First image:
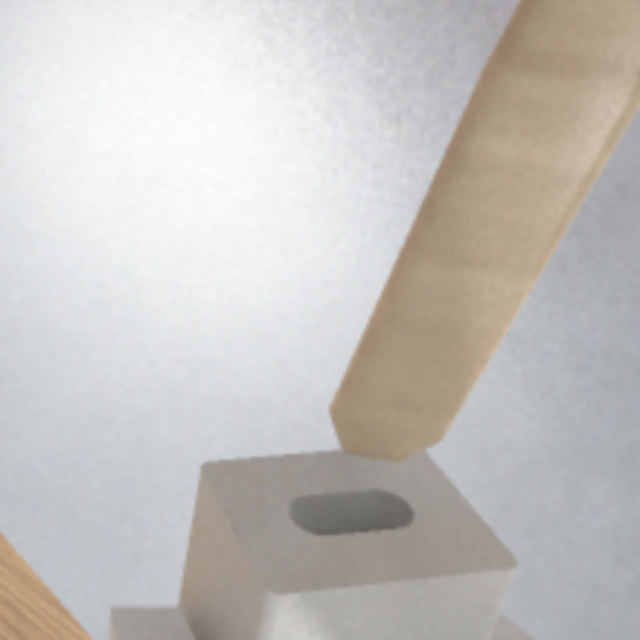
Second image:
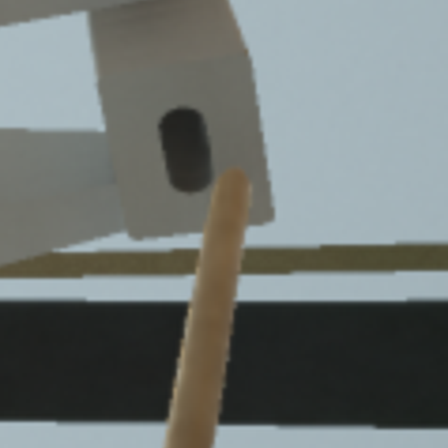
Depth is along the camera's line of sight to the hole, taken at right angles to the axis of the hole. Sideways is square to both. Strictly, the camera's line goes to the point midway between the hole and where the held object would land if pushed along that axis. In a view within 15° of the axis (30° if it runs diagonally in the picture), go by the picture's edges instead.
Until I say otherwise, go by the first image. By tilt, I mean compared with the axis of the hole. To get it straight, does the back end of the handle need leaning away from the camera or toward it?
Away from the camera
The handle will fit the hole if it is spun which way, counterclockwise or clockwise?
counterclockwise
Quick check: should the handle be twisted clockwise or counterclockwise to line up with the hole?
counterclockwise
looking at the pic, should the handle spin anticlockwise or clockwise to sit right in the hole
anticlockwise
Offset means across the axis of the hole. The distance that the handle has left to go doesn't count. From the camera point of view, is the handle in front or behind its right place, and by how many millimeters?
Behind, 5 mm
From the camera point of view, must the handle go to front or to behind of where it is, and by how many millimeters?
To front, 5 mm
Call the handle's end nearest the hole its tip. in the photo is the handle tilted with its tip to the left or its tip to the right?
left
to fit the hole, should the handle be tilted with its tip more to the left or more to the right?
right
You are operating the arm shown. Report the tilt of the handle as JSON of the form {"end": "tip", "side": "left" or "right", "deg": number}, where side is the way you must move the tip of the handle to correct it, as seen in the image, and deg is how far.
{"end": "tip", "side": "right", "deg": 8}
